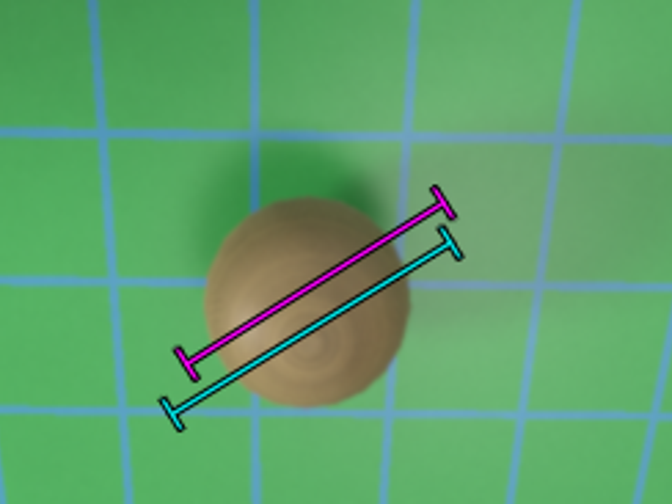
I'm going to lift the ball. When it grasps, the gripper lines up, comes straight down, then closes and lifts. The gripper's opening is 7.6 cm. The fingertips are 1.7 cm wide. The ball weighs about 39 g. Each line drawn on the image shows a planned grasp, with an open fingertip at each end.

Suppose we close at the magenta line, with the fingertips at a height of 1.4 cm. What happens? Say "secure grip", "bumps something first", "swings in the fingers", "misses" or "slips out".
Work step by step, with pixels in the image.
Open fingertips: [186, 364] and [443, 202]
Way in: clear.
The fingers overlap it by 3.6 cm from their tips.
Width at the pads: 4.9 cm
Once gripped, the pads press on it head-on.
Weight: about 39 g
Center of mass: [307, 304], 0.1 cm horizontally from the middle of where it's gripped
The pads can hold that.
Answer: secure grip
